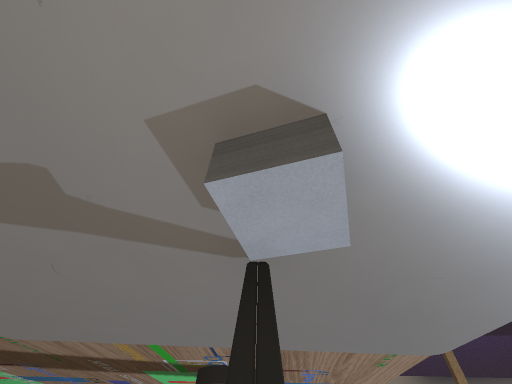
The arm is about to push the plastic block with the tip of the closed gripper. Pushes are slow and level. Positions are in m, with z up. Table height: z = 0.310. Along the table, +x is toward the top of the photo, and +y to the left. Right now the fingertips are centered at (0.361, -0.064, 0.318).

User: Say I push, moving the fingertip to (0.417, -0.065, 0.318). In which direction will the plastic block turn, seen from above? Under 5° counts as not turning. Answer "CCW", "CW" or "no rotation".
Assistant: CW
